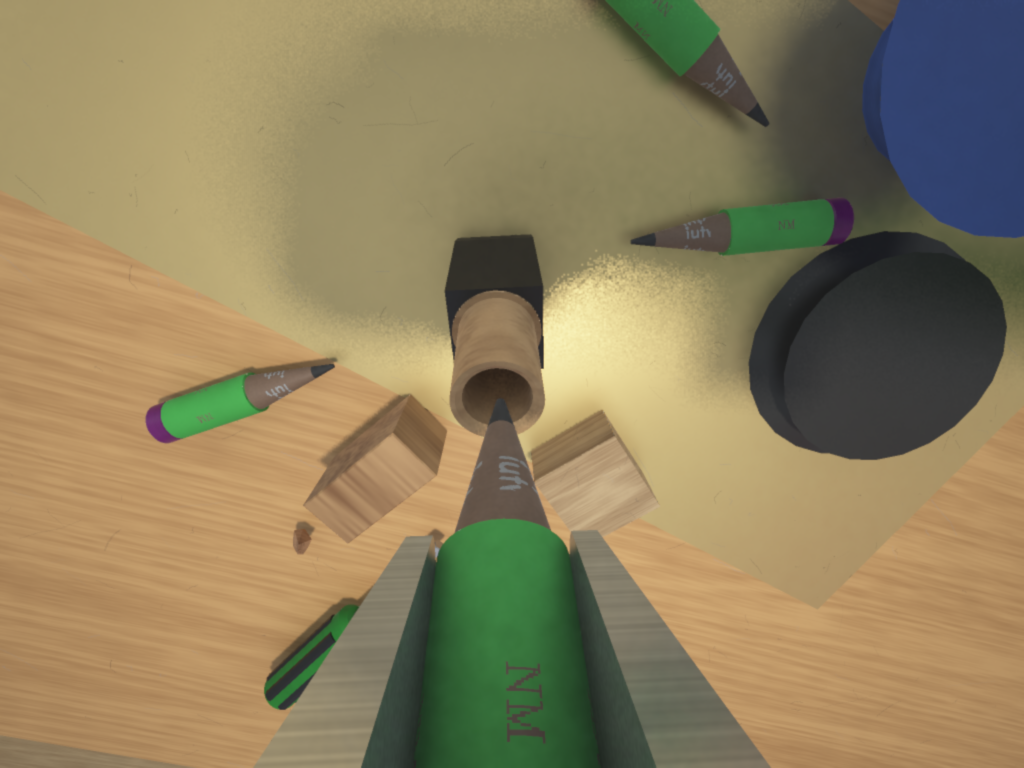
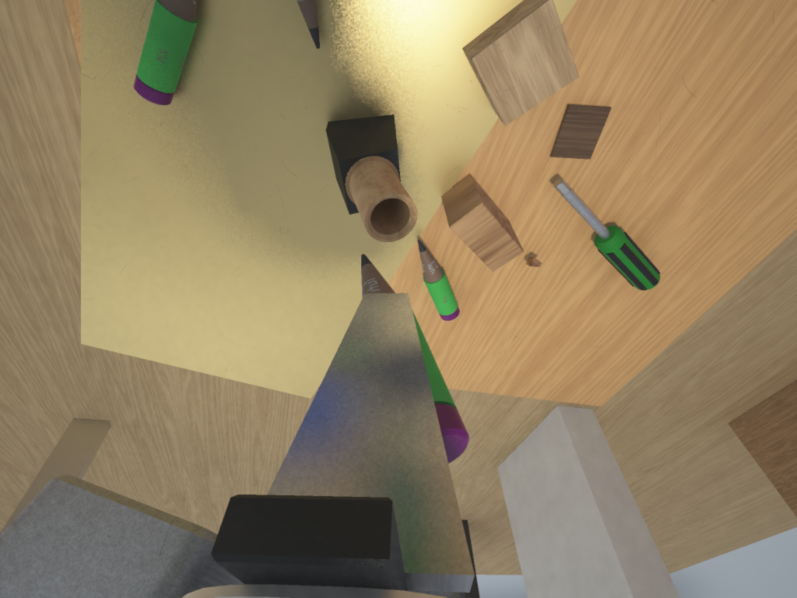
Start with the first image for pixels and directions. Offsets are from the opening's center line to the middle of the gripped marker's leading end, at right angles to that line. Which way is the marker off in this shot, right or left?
It's off to the right.
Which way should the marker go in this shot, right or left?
It should go left.
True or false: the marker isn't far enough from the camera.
True
